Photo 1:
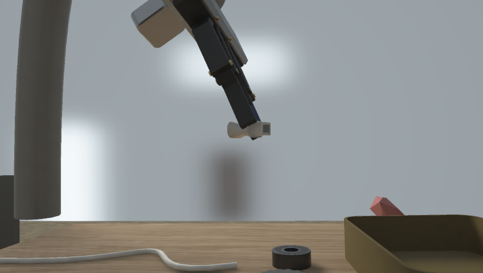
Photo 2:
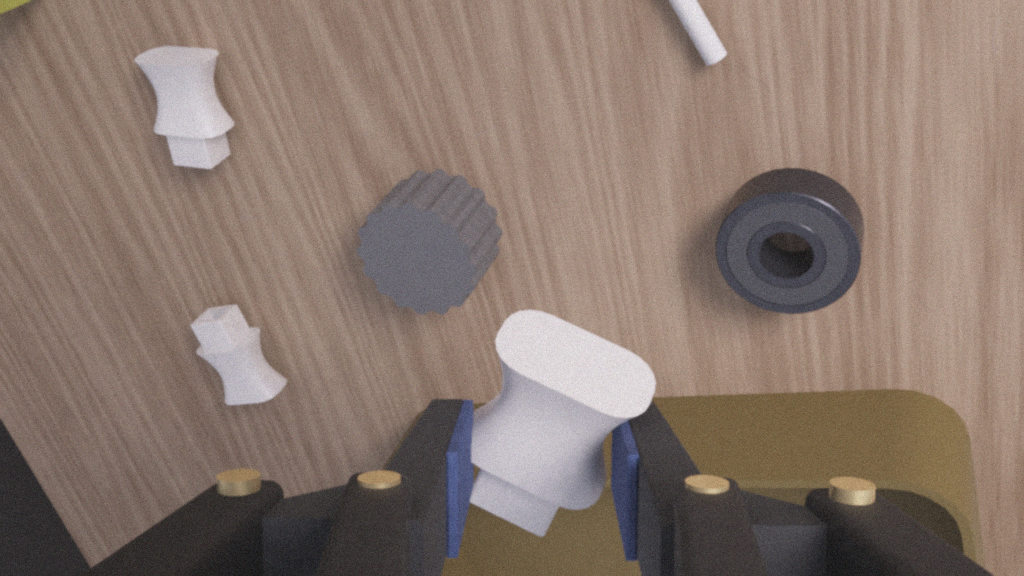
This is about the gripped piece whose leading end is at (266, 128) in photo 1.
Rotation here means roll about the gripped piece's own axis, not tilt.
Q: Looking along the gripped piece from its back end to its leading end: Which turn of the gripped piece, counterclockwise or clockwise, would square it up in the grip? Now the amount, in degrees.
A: 19° counterclockwise
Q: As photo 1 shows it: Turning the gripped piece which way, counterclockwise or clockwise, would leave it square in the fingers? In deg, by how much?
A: 19° clockwise
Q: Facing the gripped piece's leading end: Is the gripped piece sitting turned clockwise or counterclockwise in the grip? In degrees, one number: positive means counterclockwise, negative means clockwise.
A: 19
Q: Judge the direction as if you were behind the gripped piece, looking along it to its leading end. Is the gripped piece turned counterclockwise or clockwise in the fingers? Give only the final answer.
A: clockwise
